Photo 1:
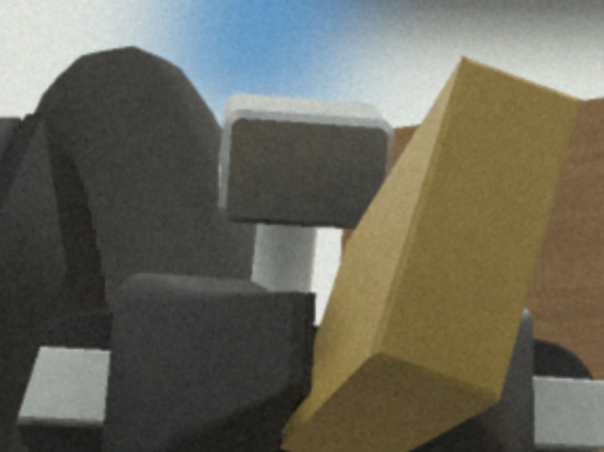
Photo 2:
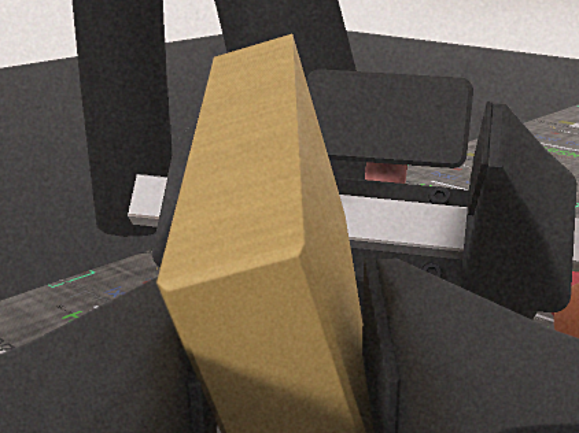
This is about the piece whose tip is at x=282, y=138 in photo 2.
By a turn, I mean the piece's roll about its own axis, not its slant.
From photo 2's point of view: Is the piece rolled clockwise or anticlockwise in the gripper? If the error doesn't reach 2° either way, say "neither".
Anticlockwise

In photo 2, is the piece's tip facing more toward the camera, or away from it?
Away
